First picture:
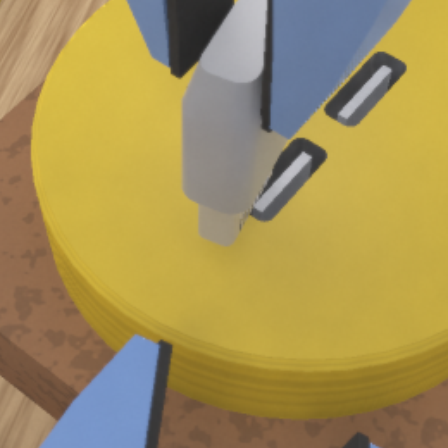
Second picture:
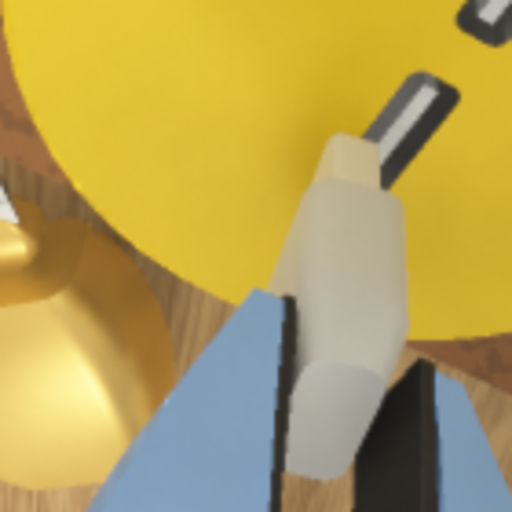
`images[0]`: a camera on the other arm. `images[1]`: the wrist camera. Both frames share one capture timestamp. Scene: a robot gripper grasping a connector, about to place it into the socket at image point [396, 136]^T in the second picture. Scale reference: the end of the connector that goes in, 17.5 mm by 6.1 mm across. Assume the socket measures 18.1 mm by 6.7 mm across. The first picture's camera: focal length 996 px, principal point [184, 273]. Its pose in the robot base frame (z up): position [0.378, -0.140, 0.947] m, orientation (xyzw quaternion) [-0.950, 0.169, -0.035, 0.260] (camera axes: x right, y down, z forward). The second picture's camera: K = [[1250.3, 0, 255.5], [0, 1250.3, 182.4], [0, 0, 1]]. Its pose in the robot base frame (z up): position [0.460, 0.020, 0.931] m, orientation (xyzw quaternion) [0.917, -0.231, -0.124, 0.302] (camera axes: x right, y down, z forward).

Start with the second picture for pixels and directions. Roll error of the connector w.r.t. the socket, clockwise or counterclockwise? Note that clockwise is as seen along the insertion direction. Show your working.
Across its tip, its midline runs from [308, 189] to [358, 203]
Matched to the socket, that would run from [311, 185] to [356, 207]
So it's rolled about 13° counterclockwise
Answer: Counterclockwise
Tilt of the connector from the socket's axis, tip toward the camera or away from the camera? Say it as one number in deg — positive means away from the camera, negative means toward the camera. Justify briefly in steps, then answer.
Tip at [333, 196]
30 mm back along its center line: [326, 379]
If it were straight, that would be at [321, 386]
The difference has a component of 7.3 px toward the camera
At about 7.14 px/mm, that's 7.3 / 7.14 = 1.0 mm
Its back end leans asin(1.0 / 30) = 2° that way, so its tip points away from the camera
Answer: 2
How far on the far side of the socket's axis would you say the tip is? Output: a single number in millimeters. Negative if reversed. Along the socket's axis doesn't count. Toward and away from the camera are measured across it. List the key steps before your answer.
The second picture: tip at [333, 196], socket at [396, 136]
The first picture: tip at [235, 201], socket at [283, 178]
Let g be the gap along the axis, d the offset away from the second picture's camera, and s the offset to the right in the second picture
s ≈ -7.0 mm
In the second picture it looks 6.9 mm out along the axis: 0.58 g + 0.81 d + 0.03 s = 6.9
In the first picture it looks -4.3 mm out along the axis: 0.59 g - 0.81 d - 0.01 s = -4.3
Solving: g = 2.3 mm, d = 7.1 mm
Answer: 7.1
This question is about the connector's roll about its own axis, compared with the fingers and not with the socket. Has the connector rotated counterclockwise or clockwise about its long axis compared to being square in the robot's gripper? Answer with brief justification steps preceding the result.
Across its tip, its midline runs from [308, 189] to [358, 203]
Square in the fingers, that would run from [311, 185] to [356, 207]
So it's rolled about 13° counterclockwise
Answer: Counterclockwise
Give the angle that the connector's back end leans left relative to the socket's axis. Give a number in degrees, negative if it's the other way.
-1
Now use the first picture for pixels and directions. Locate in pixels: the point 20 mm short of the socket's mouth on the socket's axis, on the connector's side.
[291, 98]
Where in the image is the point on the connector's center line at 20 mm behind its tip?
[241, 117]
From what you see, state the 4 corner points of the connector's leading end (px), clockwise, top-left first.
[240, 155], [275, 168], [230, 249], [194, 235]
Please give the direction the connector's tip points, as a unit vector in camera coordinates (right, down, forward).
[0.00, 0.53, 0.85]
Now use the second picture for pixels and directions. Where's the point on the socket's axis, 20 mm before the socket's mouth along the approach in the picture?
[396, 251]
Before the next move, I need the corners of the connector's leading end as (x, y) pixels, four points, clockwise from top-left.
[331, 129], [383, 143], [335, 258], [287, 245]
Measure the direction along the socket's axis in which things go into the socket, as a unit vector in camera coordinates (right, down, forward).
[0.09, -0.61, 0.79]
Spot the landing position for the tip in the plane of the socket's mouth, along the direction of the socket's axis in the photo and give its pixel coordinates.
[334, 184]
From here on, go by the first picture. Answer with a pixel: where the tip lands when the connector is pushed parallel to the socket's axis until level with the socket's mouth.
[235, 209]
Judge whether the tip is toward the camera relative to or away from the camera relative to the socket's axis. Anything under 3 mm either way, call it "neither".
Toward
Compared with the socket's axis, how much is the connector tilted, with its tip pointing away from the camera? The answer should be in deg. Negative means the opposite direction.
-2
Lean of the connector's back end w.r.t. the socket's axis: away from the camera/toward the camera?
Away
